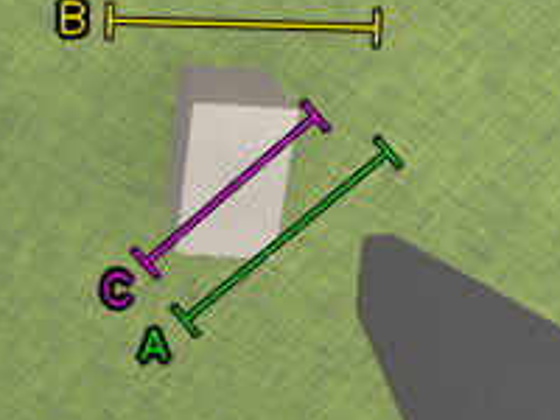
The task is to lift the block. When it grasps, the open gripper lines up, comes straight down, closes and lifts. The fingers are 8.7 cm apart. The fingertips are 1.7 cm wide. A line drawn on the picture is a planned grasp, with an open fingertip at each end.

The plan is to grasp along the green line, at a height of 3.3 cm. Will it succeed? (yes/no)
no
